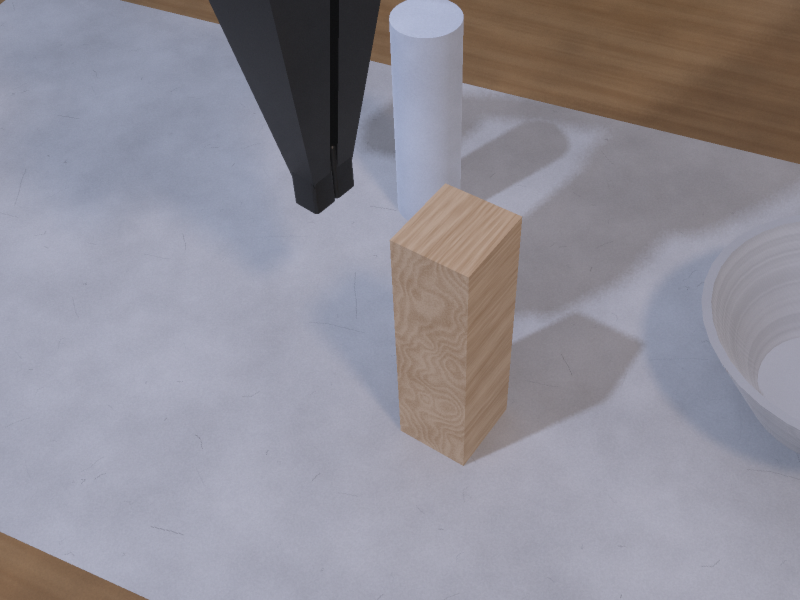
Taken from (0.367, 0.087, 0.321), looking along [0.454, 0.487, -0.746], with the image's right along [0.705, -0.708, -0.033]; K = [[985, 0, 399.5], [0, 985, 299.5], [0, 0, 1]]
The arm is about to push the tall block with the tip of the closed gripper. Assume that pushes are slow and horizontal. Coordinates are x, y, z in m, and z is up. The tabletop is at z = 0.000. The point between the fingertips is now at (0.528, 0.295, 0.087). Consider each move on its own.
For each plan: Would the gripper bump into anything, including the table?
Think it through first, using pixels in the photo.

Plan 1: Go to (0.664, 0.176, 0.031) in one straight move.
Path of the gripper's tip: (325, 194) to (787, 264)
Height above the table: 0.087 m to 0.031 m
After 0.153 m, a finger hits the bowl at (713, 264).
Answer: Yes

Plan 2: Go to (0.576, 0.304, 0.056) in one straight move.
Path of the gripper's tip: (325, 194) to (404, 181)
Height above the table: 0.087 m to 0.056 m
Nothing is in the way.
Answer: No

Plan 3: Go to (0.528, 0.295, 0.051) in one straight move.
Path of the gripper's tip: (325, 194) to (333, 263)
Height above the table: 0.087 m to 0.051 m
Nothing is in the way.
Answer: No

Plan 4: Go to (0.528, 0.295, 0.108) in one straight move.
Path of the gripper's tip: (325, 194) to (319, 147)
Height above the table: 0.087 m to 0.108 m
Nothing is in the way.
Answer: No
